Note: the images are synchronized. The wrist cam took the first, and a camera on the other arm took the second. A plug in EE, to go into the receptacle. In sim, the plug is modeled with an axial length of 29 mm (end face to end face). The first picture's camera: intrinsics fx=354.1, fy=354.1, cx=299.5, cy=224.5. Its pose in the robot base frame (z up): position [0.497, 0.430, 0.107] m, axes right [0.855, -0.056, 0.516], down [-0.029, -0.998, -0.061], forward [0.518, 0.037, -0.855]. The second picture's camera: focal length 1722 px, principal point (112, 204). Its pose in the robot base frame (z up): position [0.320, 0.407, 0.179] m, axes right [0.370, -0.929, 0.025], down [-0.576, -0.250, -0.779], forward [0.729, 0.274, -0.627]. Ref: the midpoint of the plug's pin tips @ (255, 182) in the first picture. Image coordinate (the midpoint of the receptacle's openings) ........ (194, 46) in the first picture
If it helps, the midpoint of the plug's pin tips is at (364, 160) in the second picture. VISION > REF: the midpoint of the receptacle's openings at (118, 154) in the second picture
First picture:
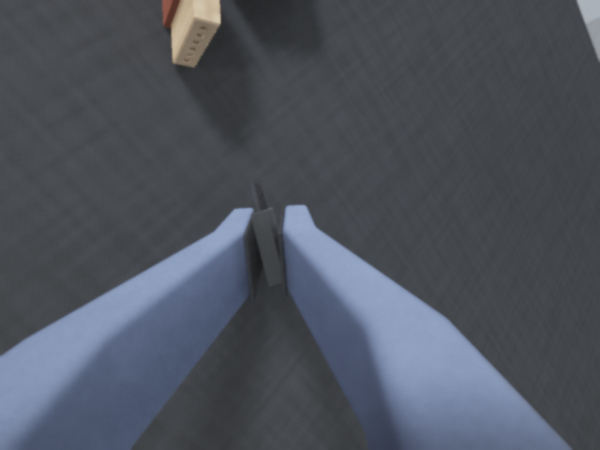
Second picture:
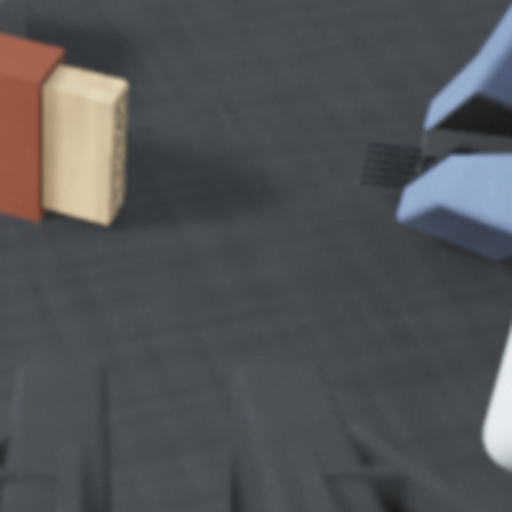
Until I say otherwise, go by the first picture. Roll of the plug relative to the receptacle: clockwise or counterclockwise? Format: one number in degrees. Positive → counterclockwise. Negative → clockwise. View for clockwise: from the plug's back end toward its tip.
32
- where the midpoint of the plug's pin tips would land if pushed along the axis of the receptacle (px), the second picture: (155, 108)

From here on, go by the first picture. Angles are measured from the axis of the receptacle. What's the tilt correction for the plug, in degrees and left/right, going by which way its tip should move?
12° right

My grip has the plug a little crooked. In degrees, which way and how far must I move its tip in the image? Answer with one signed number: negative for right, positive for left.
-12°
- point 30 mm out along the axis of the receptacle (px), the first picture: (199, 156)
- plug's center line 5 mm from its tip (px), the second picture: (396, 164)
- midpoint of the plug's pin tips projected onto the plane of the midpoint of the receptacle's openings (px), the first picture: (249, 62)

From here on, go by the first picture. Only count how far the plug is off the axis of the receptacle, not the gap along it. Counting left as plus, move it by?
14.9 mm

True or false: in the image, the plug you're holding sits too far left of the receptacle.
False
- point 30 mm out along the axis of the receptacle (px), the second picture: (300, 202)
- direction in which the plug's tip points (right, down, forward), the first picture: [-0.24, -0.97, -0.07]

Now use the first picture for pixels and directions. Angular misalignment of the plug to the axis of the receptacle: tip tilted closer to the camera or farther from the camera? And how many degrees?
4° closer

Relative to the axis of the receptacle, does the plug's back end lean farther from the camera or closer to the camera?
farther

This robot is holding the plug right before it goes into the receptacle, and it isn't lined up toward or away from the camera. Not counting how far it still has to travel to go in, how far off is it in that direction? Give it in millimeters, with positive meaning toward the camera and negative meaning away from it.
-7.4 mm

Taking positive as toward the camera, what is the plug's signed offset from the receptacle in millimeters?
-7.4 mm
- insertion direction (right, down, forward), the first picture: [-0.06, -1.00, 0.04]

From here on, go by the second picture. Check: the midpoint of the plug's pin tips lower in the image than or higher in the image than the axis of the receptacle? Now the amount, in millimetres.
8.8 mm higher

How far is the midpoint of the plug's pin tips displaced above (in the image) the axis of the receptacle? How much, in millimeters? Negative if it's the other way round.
8.8

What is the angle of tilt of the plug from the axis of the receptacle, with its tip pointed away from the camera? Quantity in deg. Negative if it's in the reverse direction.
-10
